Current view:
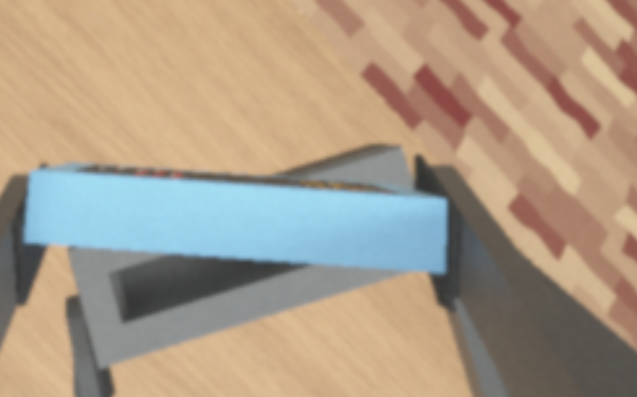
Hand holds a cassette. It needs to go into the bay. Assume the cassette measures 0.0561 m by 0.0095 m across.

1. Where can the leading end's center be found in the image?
(229, 200)
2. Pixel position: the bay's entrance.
(252, 255)
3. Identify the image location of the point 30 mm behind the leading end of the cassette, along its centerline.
(233, 216)
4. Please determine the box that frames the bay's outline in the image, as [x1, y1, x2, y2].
[107, 188, 397, 324]
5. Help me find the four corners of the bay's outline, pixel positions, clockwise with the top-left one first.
(107, 272), (380, 188), (397, 238), (122, 324)
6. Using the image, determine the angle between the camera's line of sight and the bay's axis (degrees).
8°
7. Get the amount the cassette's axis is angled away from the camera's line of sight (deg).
4°
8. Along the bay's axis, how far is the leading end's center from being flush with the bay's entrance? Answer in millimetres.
Can't tell exactly from nearly end-on: about 18 to 38 mm. A look from the side would settle it.
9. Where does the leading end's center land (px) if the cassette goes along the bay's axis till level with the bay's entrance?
(227, 191)
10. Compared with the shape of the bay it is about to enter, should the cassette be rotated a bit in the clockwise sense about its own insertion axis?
No
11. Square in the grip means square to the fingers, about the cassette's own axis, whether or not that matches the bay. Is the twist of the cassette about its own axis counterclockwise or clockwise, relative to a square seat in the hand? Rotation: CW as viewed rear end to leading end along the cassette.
Clockwise
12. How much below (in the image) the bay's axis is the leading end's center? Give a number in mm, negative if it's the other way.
-12.4
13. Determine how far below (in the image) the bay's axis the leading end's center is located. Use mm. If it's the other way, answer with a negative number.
-12.4
